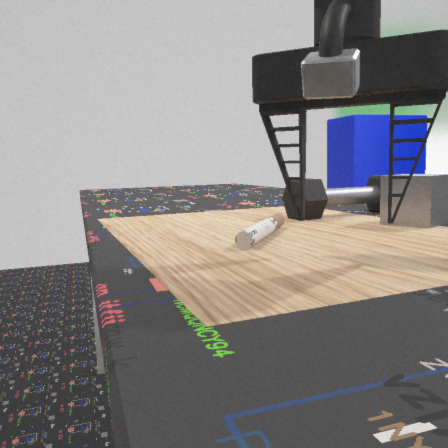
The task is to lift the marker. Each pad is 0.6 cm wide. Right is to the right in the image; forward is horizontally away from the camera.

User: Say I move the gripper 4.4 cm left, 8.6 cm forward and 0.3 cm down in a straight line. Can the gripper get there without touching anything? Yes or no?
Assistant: Yes
